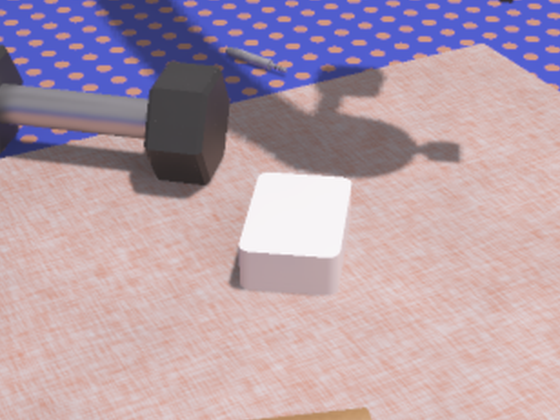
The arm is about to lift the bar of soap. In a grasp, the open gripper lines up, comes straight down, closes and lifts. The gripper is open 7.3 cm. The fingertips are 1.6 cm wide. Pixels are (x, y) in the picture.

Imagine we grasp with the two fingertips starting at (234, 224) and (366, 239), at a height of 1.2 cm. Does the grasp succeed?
Yes.
